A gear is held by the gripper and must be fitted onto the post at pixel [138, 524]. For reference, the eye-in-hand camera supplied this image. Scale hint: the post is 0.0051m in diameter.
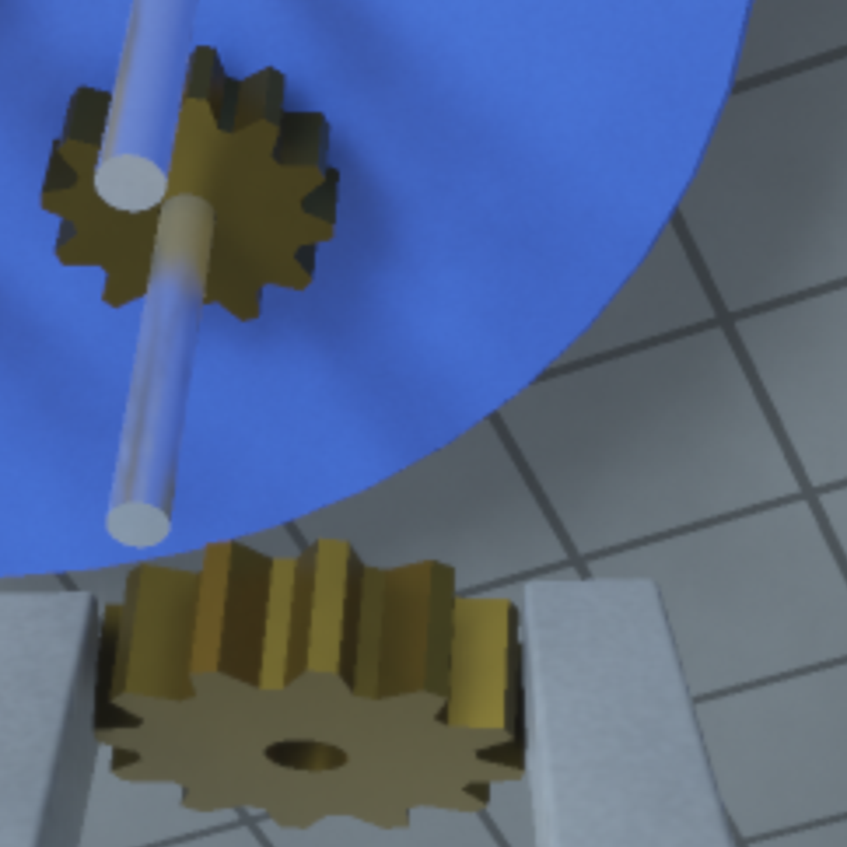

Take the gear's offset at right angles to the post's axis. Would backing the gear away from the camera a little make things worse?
No
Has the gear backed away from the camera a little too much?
No
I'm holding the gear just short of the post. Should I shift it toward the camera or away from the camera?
I should shift it away from the camera.
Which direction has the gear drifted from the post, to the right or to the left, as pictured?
It has drifted to the right.
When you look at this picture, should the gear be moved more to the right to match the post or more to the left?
left
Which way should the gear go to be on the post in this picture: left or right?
left
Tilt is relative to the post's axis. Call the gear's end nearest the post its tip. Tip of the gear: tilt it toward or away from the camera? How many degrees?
Away, 18.4°
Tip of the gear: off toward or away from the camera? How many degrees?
Toward, 18.4°
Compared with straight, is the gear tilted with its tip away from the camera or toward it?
It's tilted with its tip toward the camera.
